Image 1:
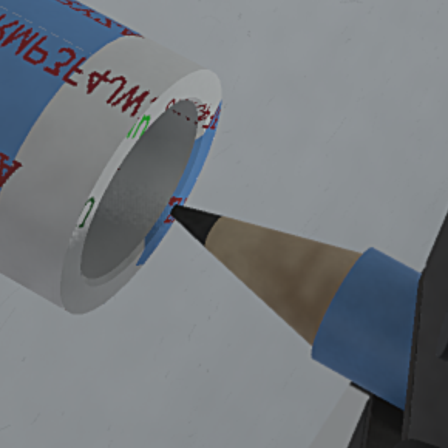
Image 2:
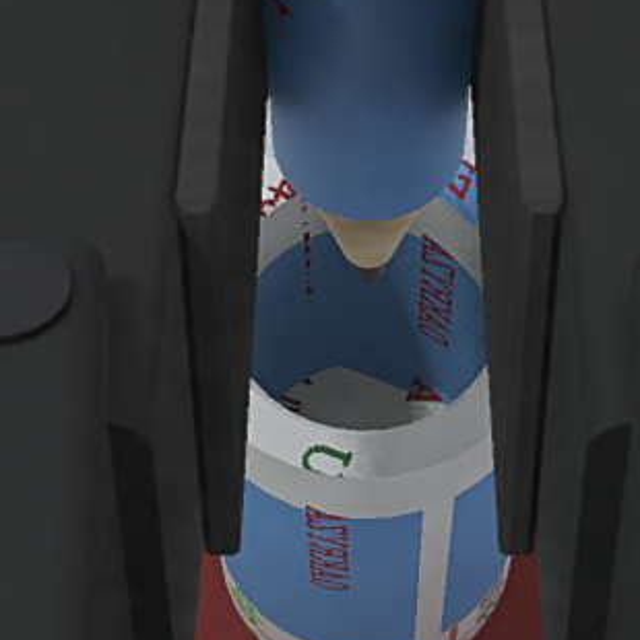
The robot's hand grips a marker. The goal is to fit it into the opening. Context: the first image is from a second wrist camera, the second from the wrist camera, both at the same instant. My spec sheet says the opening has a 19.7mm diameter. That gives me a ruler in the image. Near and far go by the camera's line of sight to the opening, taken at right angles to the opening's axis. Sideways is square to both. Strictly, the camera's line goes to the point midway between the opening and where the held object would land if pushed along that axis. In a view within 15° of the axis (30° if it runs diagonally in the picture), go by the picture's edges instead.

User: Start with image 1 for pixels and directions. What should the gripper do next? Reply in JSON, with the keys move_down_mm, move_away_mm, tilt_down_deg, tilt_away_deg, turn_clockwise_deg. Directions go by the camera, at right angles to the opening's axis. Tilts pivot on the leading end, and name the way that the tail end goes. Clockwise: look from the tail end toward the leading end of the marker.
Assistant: {"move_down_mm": -0.3, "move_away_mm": -0.1, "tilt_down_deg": 0, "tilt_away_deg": 0, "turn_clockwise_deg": 0}
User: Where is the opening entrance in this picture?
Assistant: [145, 191]
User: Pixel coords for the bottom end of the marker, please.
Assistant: [173, 209]
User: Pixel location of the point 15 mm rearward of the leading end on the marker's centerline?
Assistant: [303, 280]
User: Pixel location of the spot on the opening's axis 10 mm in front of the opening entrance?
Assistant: [231, 237]
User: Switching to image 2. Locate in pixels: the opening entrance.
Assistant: [364, 297]
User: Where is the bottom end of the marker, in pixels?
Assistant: [368, 276]
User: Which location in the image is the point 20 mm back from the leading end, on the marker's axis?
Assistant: [368, 131]
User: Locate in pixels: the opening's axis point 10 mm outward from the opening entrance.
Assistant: [364, 231]
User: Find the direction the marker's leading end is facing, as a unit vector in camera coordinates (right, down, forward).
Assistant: [0.00, 0.54, 0.84]
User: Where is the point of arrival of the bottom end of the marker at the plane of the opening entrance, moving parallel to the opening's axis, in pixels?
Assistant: [368, 297]
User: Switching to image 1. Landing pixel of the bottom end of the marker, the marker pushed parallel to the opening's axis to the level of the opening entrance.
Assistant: [144, 193]
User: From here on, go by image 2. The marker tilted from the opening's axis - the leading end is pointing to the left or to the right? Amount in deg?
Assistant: 0°
